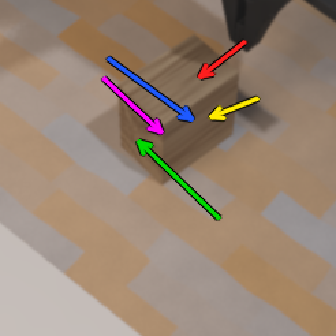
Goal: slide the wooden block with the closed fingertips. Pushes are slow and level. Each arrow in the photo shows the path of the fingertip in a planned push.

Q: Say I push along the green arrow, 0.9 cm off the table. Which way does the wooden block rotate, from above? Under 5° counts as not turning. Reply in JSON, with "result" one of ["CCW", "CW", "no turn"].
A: {"result": "CW"}
